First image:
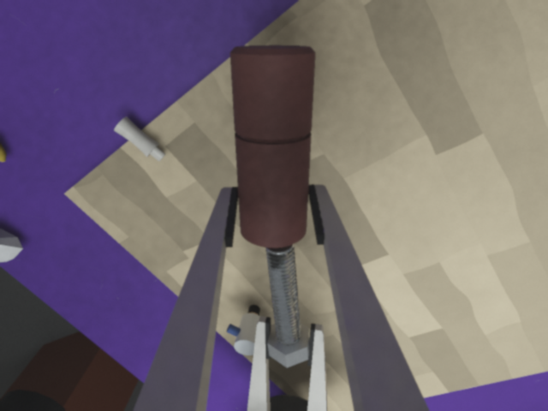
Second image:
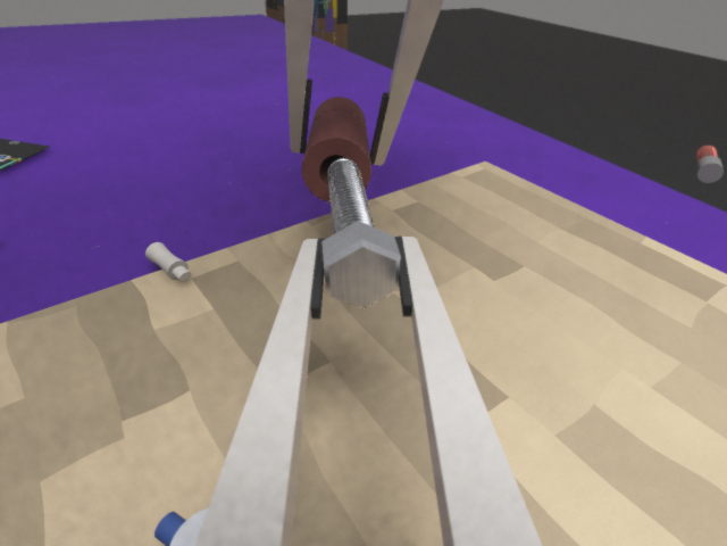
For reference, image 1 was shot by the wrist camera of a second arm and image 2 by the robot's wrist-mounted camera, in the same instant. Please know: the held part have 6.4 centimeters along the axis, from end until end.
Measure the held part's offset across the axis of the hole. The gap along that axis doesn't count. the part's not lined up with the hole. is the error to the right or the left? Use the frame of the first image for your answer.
to the right
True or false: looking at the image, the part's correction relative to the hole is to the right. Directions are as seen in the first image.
False
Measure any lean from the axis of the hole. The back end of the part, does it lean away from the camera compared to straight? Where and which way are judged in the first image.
Yes
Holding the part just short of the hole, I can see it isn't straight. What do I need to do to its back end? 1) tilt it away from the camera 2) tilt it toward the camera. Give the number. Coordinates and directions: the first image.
2
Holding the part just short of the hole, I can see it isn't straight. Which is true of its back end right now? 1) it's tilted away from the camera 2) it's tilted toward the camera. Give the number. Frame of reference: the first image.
1
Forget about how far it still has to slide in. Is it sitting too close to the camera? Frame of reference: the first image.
Yes
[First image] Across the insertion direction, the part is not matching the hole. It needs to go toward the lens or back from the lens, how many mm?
Back from the lens, 2 mm.
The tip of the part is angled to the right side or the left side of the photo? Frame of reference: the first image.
It is angled to the left side.
